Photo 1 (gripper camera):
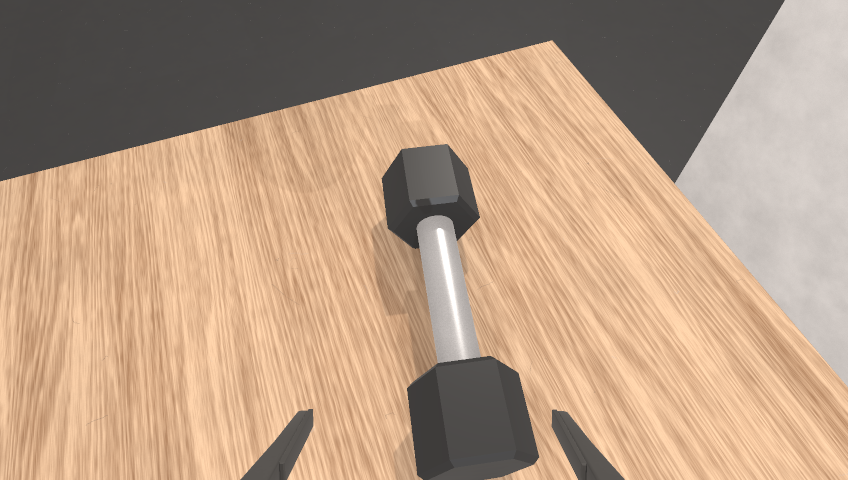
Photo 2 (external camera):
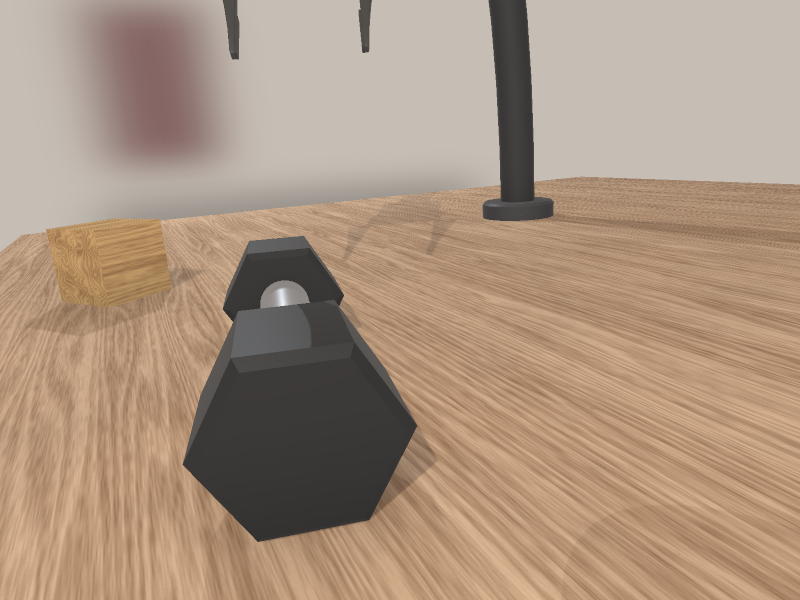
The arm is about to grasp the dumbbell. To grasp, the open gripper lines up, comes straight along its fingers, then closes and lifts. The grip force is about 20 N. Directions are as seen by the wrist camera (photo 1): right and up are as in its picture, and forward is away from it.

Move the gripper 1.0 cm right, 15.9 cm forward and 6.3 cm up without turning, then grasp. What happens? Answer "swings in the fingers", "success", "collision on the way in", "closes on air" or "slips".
closes on air
